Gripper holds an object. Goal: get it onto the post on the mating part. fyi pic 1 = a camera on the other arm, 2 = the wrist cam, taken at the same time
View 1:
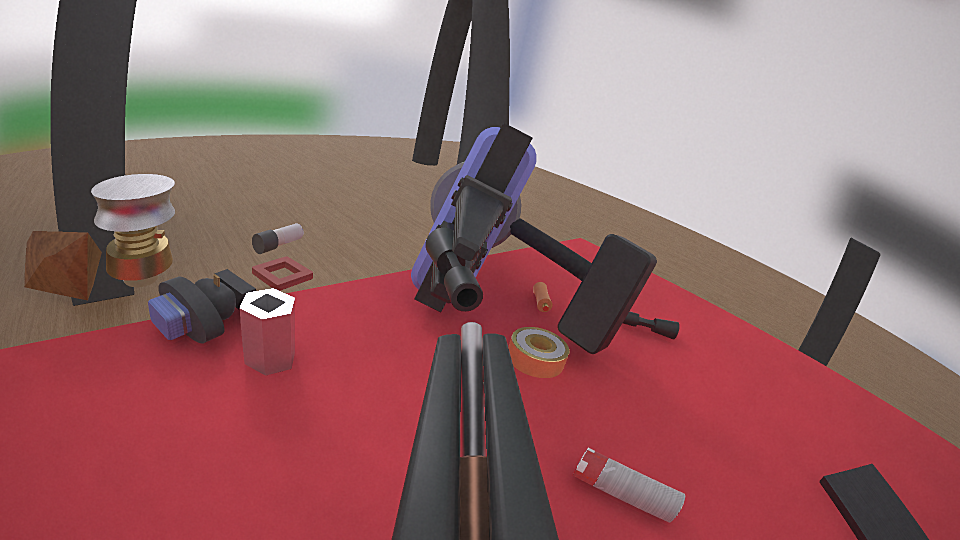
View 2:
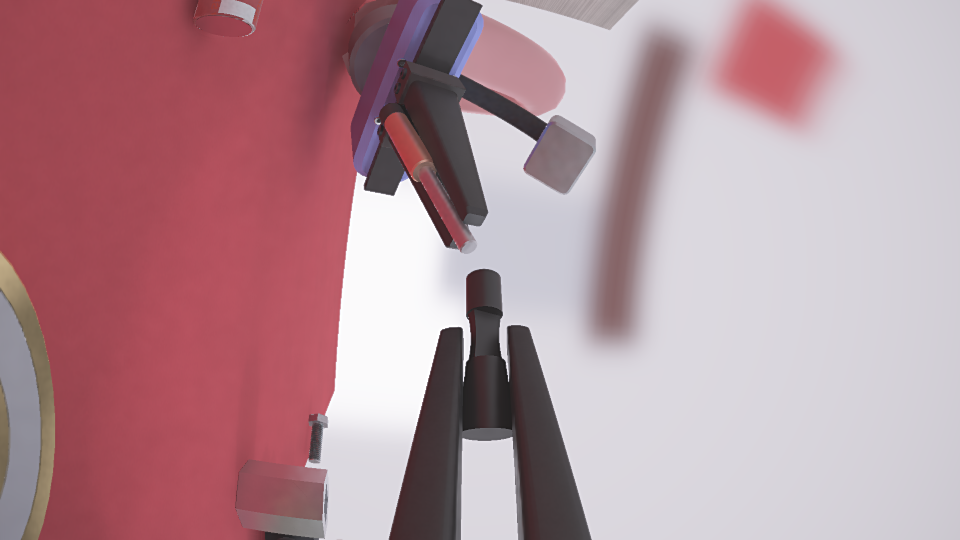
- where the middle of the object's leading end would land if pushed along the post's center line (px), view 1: (467, 327)
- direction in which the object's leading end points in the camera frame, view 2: [-0.01, -0.81, 0.59]
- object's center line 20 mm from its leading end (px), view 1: (455, 271)
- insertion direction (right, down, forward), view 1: [0.01, 0.70, -0.71]
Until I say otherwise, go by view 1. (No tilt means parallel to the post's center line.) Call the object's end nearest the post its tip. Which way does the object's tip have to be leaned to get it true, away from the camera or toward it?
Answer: Away
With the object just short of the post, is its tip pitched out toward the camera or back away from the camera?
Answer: Out toward the camera
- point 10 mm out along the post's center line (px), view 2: (482, 271)
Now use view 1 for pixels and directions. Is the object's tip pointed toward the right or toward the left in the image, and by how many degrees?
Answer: Toward the right, 12.3°
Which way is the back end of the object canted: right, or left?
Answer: It's canted left.
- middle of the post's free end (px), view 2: (469, 248)
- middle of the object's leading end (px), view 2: (483, 278)
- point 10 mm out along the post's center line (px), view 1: (471, 301)
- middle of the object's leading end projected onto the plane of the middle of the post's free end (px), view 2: (467, 250)
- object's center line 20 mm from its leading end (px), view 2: (485, 338)
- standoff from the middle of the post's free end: 11.7 mm
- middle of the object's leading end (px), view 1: (467, 297)
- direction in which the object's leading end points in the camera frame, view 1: [0.22, 0.40, -0.89]
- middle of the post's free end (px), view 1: (471, 327)
